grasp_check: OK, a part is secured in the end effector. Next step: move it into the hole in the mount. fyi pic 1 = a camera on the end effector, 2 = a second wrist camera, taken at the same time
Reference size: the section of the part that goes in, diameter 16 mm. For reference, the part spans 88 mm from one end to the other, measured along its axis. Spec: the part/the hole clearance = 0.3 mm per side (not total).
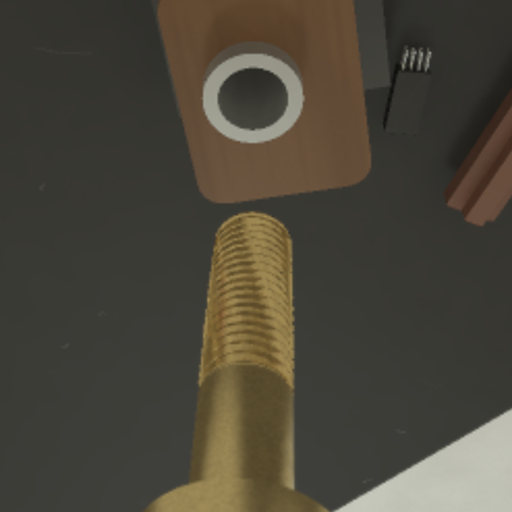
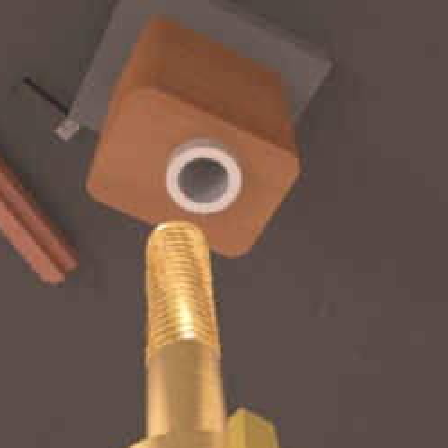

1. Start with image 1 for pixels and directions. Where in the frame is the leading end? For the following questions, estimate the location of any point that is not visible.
(252, 242)
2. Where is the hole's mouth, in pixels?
(252, 99)
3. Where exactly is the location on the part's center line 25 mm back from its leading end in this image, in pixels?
(249, 318)
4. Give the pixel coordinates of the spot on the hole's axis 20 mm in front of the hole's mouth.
(254, 143)
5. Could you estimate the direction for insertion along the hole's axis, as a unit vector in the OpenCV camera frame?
[0.00, -0.58, 0.81]
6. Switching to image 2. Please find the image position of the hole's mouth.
(203, 180)
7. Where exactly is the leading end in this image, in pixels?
(177, 244)
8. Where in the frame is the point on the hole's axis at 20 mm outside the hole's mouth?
(202, 213)
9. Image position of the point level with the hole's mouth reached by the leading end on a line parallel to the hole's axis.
(183, 165)
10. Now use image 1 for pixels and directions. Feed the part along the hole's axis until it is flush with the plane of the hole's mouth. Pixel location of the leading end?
(250, 130)
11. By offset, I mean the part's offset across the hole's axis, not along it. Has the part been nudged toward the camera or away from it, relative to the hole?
Away from it
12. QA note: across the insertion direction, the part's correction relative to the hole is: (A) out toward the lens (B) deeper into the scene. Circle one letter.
A
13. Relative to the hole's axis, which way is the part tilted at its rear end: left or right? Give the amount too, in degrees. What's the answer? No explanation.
2 degrees left
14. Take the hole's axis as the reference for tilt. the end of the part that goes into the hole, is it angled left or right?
right
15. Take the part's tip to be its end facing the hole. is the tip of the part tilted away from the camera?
yes
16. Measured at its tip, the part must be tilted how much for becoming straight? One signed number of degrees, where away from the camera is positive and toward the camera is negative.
-4°
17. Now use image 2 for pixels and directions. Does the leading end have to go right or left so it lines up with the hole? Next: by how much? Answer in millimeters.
6.7 mm right
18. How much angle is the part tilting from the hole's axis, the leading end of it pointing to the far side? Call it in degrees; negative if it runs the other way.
0
